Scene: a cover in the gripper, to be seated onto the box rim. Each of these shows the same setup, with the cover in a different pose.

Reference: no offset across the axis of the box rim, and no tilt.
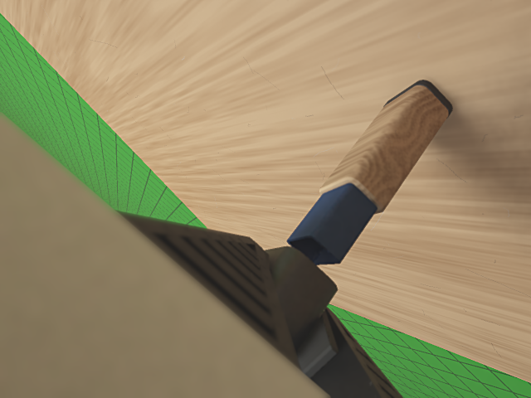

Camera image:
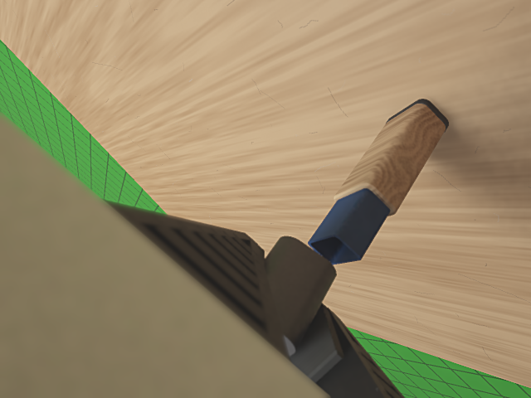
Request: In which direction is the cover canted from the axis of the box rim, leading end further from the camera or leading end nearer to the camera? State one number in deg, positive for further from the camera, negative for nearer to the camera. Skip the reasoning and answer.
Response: 10
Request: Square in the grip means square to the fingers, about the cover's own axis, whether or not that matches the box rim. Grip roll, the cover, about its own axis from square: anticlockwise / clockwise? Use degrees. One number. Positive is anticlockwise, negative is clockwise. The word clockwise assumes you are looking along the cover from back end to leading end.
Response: 16
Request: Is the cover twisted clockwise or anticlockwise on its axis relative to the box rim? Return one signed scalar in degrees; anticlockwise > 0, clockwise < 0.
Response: 16
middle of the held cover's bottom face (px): (298, 268)
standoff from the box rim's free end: 13 mm

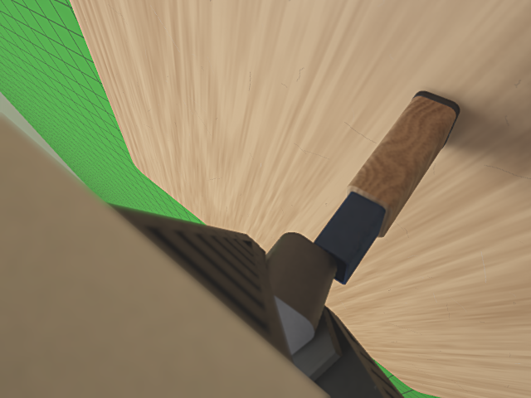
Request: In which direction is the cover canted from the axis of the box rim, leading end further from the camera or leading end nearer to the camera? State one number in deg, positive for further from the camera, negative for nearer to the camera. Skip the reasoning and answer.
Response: 30
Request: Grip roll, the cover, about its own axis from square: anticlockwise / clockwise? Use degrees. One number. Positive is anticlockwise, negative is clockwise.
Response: 11
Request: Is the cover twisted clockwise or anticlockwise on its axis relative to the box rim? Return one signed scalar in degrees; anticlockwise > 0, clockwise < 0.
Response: -21
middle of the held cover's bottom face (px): (294, 268)
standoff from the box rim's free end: 6 mm

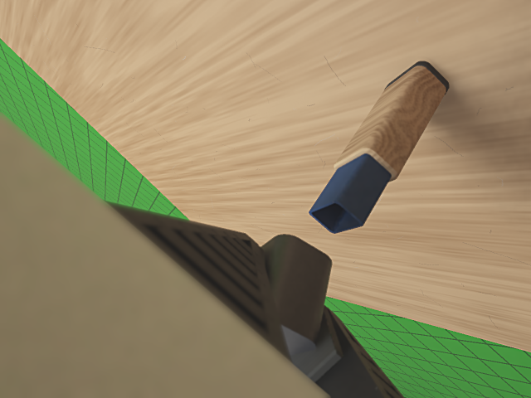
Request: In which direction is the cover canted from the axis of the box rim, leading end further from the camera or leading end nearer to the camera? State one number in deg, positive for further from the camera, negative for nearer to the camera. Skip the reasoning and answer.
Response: 13
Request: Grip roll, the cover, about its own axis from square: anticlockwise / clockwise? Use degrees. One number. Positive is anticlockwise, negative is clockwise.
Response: 3
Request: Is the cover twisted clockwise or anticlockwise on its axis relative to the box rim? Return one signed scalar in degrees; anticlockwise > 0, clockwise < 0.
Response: 0
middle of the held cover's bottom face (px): (287, 260)
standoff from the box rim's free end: 19 mm
